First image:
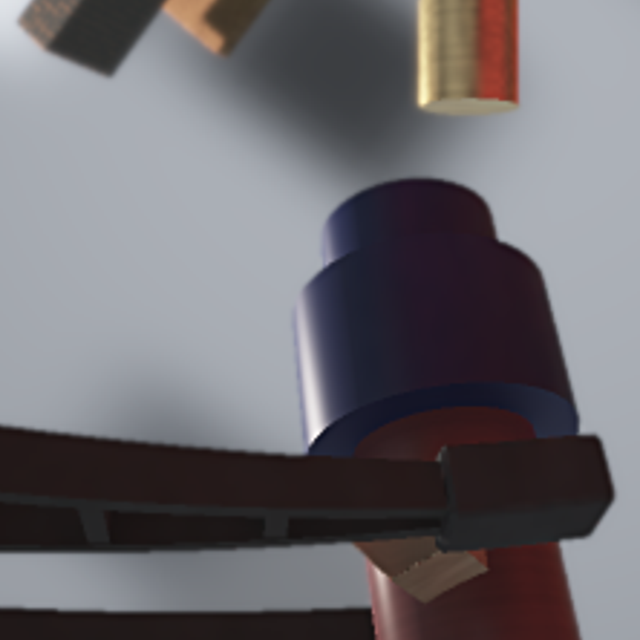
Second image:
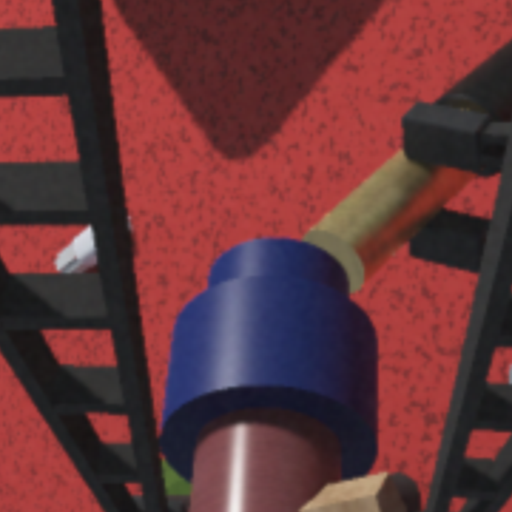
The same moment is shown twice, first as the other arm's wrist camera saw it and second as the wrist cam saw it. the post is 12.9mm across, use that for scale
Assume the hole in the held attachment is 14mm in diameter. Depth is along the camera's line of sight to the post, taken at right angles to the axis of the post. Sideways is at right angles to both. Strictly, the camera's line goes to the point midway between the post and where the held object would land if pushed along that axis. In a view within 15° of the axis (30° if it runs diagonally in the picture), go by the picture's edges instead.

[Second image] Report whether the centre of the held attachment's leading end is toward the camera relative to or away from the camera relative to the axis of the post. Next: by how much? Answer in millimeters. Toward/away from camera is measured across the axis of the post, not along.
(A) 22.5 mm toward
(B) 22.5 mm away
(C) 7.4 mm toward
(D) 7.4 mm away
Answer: C
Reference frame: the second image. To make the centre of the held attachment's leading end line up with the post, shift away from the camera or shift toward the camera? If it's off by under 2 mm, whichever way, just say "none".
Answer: Away
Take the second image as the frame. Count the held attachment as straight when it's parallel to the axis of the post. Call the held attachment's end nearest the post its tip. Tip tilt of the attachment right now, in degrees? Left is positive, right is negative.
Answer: +30.8°
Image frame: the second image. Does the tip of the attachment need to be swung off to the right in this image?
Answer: Yes.
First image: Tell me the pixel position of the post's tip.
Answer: (469, 107)
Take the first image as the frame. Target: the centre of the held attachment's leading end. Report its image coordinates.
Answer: (407, 231)
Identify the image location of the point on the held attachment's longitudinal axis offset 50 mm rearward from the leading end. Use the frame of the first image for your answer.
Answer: (473, 614)
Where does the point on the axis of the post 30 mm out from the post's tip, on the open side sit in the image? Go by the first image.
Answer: (469, 341)
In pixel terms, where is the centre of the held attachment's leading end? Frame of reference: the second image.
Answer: (278, 284)
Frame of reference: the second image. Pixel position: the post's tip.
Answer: (332, 261)
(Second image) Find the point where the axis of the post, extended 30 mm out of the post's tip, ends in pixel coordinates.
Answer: (219, 370)
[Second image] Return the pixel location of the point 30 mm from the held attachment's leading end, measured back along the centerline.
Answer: (268, 446)
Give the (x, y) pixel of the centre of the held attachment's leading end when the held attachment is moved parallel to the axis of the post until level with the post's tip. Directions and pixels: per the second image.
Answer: (338, 228)
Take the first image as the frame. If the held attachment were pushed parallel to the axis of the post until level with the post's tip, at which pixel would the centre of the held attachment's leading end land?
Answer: (408, 104)
